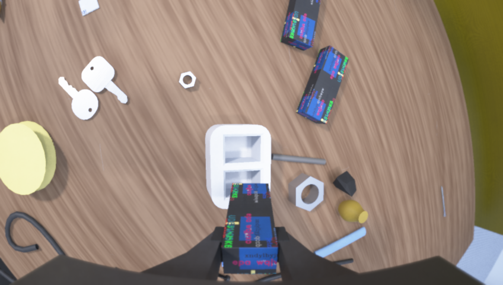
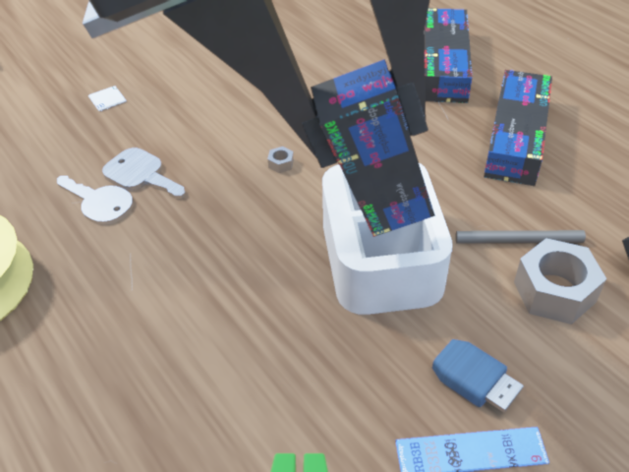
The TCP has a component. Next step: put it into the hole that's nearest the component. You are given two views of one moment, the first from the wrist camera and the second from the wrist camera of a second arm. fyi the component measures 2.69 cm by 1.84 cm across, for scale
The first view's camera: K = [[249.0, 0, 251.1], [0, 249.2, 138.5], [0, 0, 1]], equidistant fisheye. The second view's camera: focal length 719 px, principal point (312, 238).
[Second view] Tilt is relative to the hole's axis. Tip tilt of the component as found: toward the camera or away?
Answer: As found, the tip is tilted 14° away from the camera.
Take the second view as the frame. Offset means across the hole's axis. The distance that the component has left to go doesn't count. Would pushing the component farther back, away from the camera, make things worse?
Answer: No
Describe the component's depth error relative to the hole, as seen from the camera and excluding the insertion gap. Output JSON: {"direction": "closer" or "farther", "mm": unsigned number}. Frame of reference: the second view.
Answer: {"direction": "closer", "mm": 3}
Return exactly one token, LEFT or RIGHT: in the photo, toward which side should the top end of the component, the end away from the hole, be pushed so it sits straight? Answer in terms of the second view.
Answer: RIGHT
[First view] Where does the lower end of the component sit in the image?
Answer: (250, 193)
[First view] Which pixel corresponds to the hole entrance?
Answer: (244, 184)
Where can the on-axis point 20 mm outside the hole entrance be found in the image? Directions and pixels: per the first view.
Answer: (251, 191)
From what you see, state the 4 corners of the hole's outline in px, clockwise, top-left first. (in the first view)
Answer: (225, 172), (261, 170), (261, 195), (226, 198)
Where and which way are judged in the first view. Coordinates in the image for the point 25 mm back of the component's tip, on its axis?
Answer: (250, 210)
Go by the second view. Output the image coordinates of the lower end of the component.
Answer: (398, 209)
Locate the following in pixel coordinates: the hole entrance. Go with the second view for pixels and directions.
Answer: (395, 232)
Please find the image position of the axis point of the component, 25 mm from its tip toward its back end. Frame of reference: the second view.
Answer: (385, 176)
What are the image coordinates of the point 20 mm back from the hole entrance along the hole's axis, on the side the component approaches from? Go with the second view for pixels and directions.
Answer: (398, 200)
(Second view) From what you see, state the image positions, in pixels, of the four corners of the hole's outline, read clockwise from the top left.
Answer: (357, 219), (423, 211), (434, 247), (365, 254)
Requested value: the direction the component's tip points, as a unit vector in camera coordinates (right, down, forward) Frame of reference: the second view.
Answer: [0.30, 0.49, 0.82]
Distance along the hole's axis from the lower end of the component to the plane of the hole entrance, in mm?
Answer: 17 mm
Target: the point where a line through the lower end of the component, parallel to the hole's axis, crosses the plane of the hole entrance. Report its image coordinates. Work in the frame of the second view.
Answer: (396, 237)
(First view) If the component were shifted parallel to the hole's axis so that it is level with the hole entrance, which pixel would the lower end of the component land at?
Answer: (244, 187)
